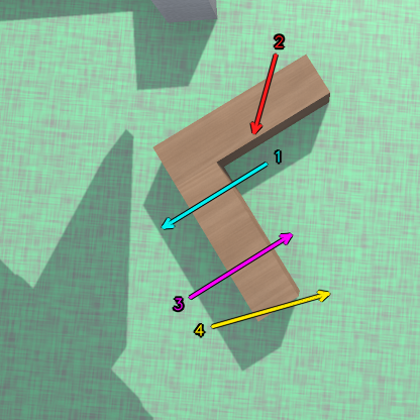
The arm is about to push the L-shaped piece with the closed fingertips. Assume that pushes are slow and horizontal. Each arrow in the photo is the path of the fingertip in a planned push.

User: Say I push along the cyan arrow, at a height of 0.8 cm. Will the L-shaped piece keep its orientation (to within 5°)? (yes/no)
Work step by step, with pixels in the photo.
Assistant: The push goes from (265, 164) to (163, 227).
In the photo, it goes mostly left.
The center of mass is at (242, 177).
The push's line passes through the center of mass.
Pushing left, through the center of mass, slides it with almost no turn.
Answer: yes
